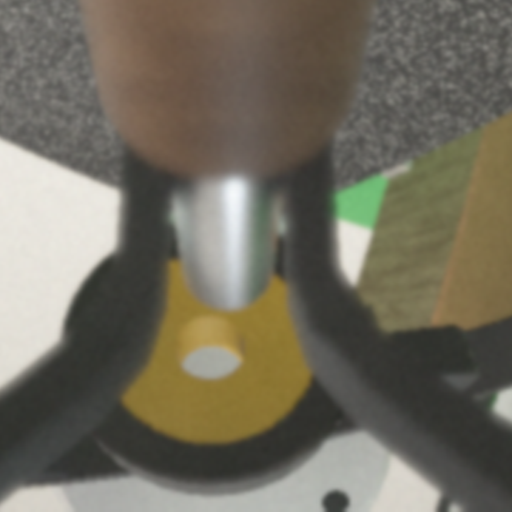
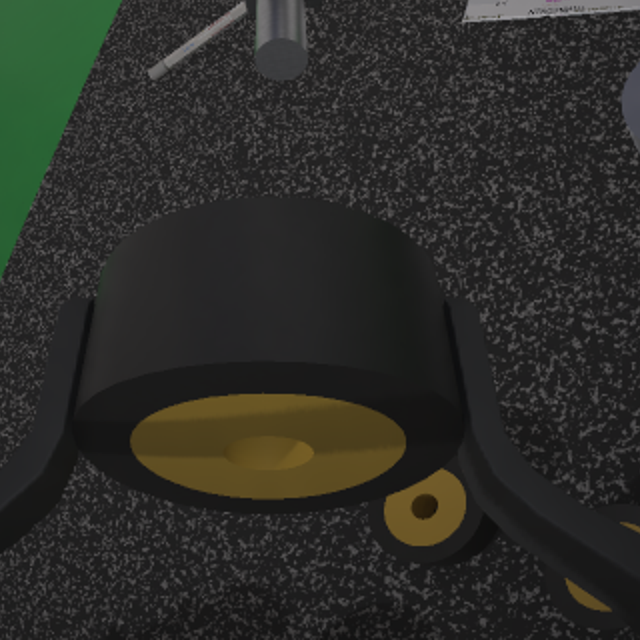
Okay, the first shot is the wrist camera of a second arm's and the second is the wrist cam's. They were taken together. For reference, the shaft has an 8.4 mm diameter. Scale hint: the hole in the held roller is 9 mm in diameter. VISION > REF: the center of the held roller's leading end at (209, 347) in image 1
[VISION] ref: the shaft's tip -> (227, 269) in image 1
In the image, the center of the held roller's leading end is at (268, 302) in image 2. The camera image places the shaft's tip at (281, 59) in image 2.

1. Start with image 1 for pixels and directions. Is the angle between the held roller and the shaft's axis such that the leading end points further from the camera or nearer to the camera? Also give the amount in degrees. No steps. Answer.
0.0 degrees
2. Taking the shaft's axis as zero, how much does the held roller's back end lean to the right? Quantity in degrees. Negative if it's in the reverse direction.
0.0
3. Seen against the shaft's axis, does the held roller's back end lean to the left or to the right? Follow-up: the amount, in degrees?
0.0 degrees
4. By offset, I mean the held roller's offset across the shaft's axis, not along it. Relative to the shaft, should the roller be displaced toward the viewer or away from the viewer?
Toward the viewer
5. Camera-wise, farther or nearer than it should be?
Farther
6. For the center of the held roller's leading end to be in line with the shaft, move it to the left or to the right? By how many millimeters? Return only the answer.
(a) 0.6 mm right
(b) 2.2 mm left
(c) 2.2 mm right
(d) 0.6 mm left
c
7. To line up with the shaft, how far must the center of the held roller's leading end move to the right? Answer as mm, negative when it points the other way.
+2.2
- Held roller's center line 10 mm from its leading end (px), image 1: (210, 361)
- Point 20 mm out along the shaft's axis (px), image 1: (227, 317)
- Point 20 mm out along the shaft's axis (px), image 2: (282, 146)
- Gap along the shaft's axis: 44.5 mm
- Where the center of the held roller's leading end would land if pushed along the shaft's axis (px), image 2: (269, 71)
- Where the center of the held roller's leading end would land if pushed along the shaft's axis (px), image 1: (203, 252)
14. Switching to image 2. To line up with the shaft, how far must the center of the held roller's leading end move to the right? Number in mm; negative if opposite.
+1.8
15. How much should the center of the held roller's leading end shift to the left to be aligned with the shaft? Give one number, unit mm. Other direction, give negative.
-1.8
